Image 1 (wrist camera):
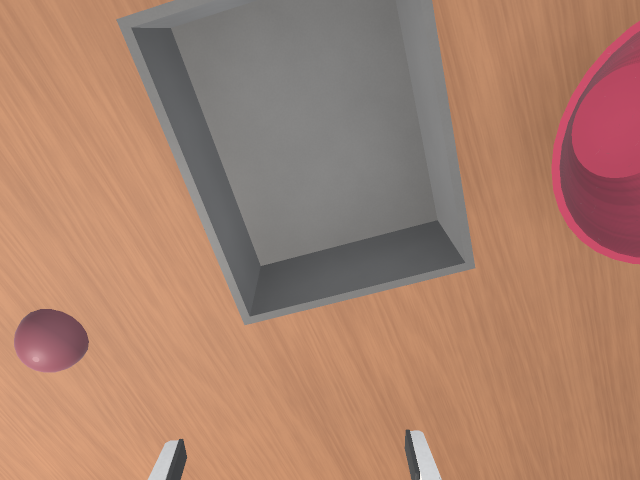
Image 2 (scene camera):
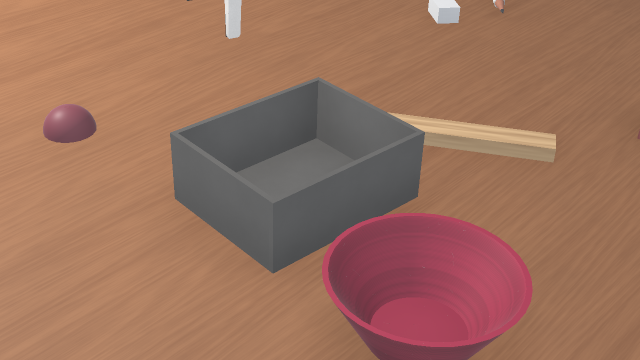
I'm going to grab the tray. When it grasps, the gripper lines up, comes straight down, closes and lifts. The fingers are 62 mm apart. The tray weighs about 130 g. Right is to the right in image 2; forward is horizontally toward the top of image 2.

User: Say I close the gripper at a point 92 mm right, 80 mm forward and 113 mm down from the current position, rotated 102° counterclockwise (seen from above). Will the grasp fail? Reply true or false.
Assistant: false
